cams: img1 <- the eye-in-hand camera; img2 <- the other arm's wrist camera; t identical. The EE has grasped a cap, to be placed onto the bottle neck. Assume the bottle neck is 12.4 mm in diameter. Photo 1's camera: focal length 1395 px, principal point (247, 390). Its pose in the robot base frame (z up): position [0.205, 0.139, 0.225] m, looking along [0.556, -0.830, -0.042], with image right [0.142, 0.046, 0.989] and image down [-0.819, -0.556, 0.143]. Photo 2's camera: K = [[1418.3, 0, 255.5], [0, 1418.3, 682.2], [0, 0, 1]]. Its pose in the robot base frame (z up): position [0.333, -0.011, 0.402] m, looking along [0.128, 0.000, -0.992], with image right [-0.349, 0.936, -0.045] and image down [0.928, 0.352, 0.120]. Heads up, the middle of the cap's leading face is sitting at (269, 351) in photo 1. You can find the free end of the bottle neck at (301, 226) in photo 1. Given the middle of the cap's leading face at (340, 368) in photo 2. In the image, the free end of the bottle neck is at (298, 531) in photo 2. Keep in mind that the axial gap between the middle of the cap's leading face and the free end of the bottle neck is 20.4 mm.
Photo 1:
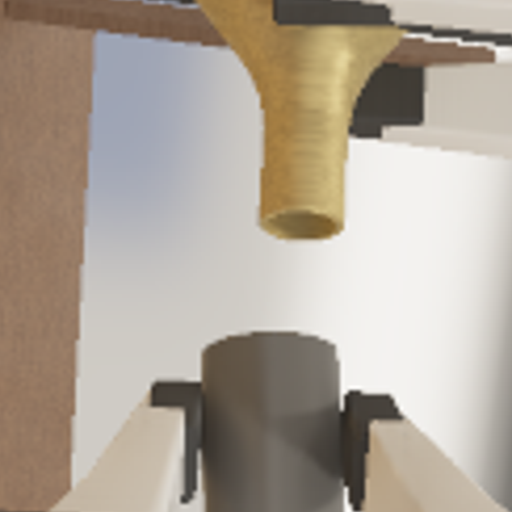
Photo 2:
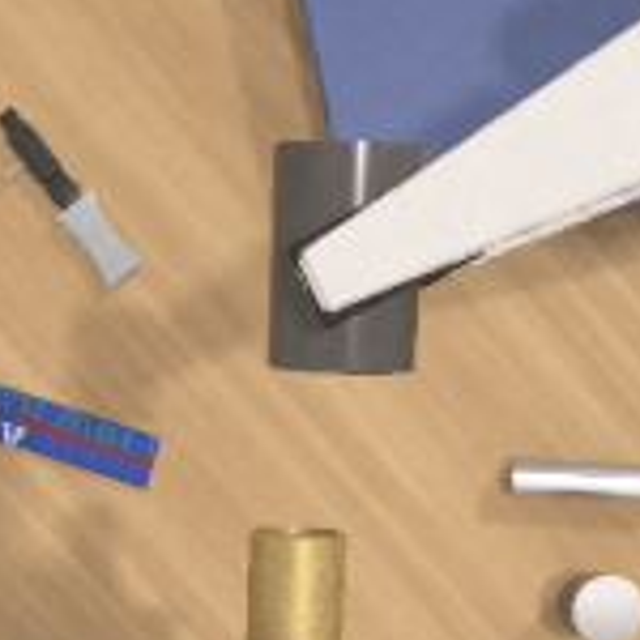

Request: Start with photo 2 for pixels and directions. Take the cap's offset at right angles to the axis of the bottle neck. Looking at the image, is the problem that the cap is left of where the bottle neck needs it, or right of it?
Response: It's right of it.
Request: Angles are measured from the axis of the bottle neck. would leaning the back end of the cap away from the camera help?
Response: yes
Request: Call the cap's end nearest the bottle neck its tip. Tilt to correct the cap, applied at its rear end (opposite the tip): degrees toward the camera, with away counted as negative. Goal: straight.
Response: -4°
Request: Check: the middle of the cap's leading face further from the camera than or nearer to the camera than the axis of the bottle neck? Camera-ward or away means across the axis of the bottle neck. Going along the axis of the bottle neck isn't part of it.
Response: Further
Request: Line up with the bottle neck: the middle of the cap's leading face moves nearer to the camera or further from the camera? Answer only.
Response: Nearer
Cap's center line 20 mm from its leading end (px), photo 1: (273, 496)
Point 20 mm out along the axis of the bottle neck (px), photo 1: (295, 359)
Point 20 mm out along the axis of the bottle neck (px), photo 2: (305, 370)
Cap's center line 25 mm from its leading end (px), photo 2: (349, 158)
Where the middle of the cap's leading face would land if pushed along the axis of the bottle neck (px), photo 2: (332, 529)
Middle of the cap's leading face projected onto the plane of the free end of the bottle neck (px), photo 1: (276, 212)
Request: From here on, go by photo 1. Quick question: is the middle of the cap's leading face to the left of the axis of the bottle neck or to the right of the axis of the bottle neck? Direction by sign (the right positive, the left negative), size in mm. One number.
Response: -4
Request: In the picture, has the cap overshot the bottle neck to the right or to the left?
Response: It has overshot to the left.
